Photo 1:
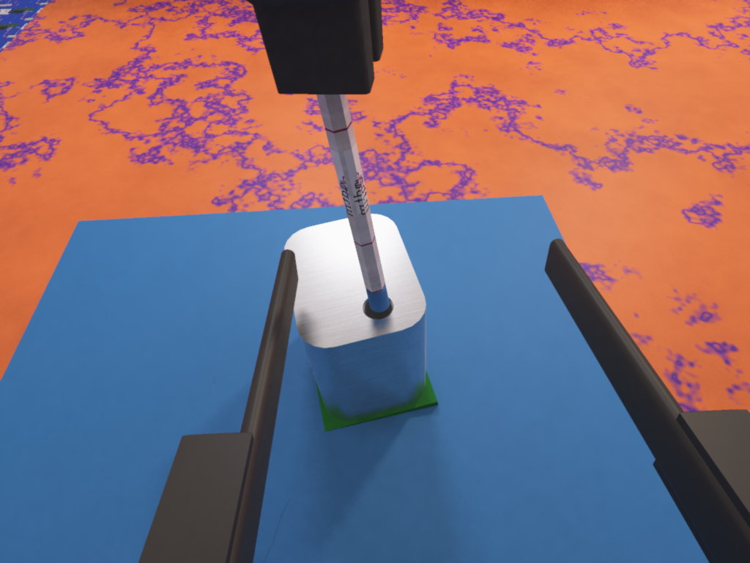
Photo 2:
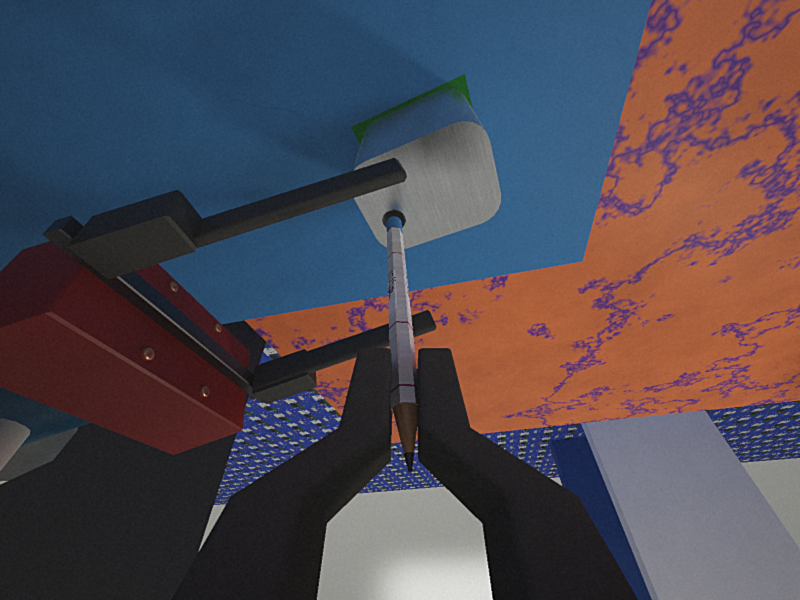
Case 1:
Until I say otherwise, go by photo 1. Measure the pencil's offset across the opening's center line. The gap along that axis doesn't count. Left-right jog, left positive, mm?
0.9 mm
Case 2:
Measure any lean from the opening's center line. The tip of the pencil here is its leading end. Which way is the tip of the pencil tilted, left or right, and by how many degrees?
Right, 4.2 degrees
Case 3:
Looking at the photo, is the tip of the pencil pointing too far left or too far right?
It's pointing too far right.
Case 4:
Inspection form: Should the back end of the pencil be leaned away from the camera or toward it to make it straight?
The back end should be leaned 4.3° toward the camera.
